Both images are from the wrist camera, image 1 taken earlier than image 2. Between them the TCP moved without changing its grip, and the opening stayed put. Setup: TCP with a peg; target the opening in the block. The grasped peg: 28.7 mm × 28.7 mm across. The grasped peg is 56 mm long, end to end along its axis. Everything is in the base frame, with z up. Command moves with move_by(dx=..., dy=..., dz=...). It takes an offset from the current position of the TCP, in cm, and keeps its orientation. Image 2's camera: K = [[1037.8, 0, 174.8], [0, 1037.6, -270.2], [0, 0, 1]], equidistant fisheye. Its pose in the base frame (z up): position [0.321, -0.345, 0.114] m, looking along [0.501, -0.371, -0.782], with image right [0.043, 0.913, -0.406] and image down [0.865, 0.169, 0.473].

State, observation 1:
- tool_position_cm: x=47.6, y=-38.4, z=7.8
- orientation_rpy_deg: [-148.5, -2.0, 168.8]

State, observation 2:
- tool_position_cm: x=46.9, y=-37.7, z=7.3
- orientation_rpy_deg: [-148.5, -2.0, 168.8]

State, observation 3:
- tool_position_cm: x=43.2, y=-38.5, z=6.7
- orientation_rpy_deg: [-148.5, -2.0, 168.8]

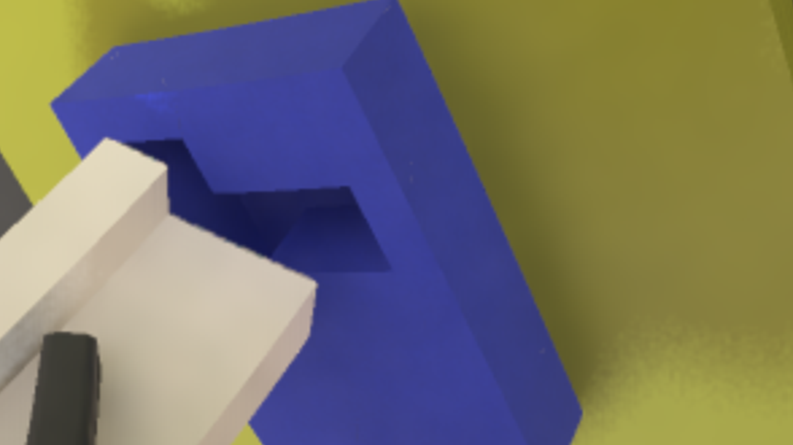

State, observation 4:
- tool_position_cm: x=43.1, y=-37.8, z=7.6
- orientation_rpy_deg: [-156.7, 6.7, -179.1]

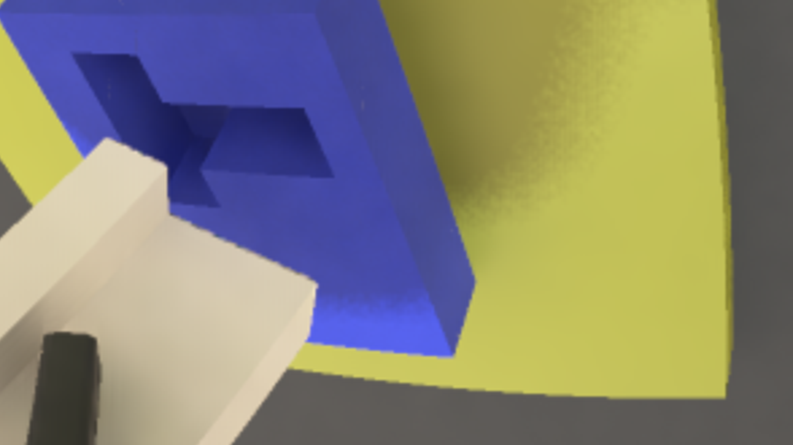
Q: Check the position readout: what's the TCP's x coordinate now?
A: 43.1 cm
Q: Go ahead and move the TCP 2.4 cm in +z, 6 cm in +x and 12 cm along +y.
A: move_by(dx=6.0, dy=12.0, dz=2.4)
